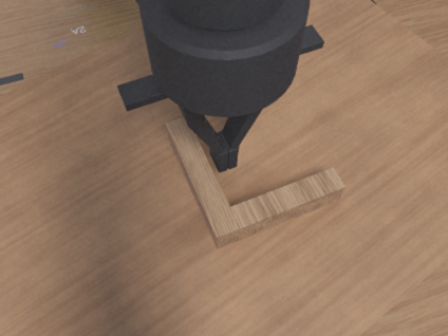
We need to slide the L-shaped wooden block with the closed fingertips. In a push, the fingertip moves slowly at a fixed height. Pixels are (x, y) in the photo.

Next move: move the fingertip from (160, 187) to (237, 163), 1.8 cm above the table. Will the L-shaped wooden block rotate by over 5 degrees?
Yes.
